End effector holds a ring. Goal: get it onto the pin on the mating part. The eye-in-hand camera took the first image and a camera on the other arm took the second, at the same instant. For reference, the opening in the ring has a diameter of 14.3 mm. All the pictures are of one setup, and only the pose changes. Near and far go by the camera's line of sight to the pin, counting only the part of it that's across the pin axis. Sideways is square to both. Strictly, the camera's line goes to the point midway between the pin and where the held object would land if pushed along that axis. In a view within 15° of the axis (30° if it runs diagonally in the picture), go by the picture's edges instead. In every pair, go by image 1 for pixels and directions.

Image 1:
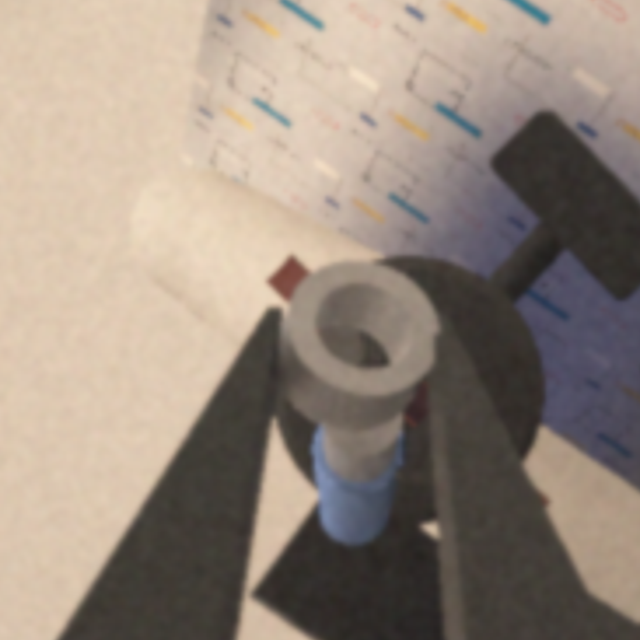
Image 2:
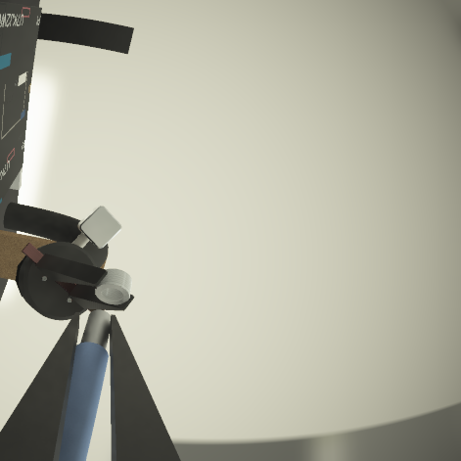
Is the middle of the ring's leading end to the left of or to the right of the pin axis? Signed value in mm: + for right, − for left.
-3
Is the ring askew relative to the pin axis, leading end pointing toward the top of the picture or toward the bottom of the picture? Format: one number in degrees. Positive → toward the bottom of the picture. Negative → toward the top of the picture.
13
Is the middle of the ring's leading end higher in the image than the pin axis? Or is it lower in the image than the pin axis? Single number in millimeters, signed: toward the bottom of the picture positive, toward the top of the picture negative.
-2

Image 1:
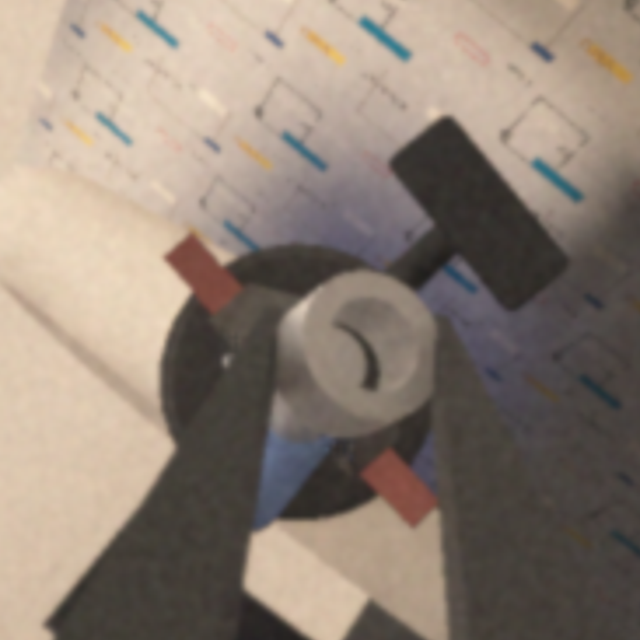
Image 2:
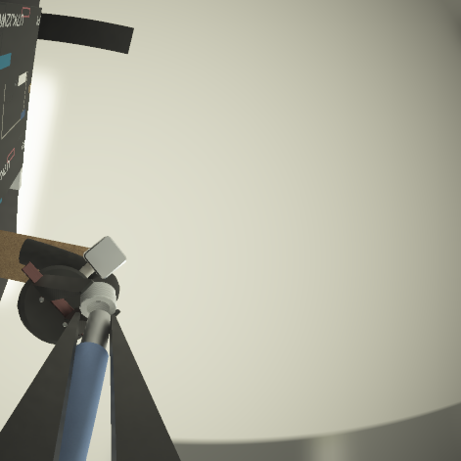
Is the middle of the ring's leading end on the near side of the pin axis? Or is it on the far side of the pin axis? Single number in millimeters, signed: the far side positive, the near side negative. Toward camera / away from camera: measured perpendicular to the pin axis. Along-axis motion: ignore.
-4

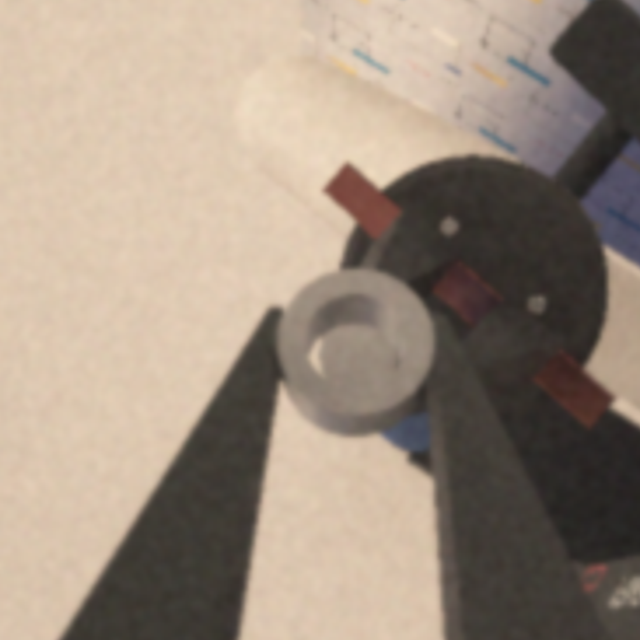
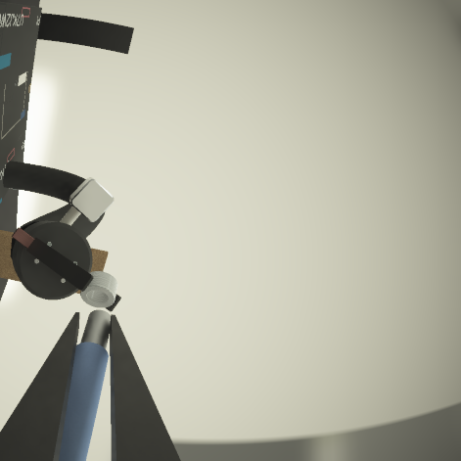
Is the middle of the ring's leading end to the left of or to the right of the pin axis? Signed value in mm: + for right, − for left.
2
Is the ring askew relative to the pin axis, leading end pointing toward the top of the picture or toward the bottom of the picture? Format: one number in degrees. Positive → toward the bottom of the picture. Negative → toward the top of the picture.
11
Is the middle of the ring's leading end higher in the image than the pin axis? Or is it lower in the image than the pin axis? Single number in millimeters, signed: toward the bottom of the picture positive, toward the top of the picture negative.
5

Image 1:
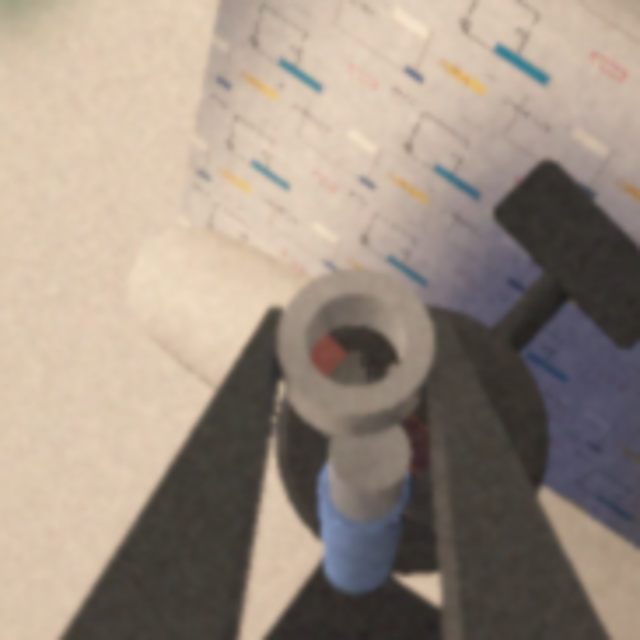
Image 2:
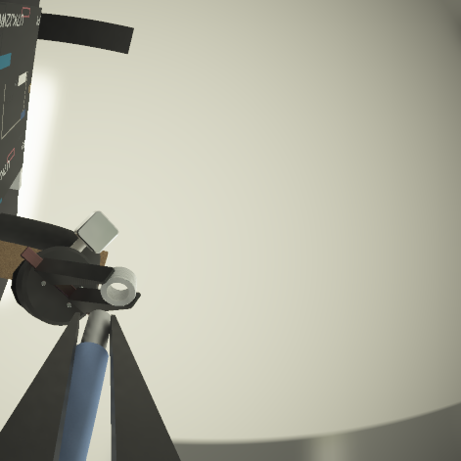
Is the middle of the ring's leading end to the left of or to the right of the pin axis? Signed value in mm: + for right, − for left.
-3
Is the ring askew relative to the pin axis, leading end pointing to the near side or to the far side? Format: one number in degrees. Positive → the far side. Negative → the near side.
0
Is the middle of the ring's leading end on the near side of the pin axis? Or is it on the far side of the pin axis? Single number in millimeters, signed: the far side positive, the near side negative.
7
